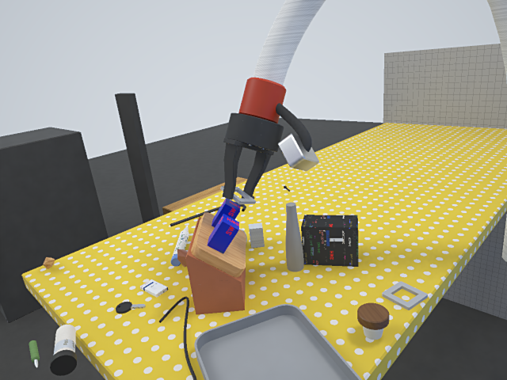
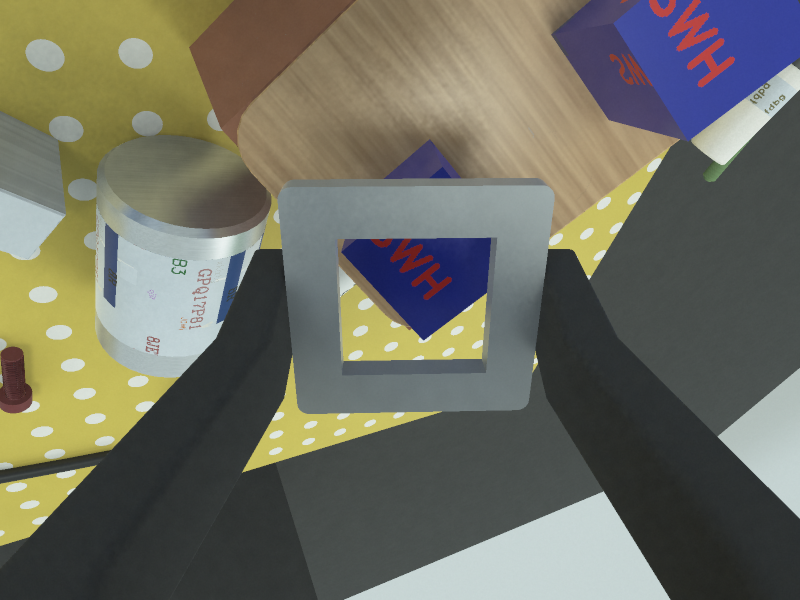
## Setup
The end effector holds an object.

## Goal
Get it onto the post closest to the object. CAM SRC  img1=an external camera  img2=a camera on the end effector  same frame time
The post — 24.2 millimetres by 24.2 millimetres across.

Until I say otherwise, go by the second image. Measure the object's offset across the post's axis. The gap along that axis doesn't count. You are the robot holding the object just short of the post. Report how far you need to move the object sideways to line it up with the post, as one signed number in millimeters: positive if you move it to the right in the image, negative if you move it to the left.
+4.2 mm

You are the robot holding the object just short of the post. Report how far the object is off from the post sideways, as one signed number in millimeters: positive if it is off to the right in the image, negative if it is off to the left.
-4.2 mm

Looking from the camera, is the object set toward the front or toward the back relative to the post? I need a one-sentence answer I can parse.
It is set toward the back.

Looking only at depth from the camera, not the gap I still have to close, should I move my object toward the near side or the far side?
Toward the near side.

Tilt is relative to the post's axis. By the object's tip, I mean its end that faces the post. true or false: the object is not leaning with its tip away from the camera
true

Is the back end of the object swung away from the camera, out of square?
Yes

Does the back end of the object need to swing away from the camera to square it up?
No
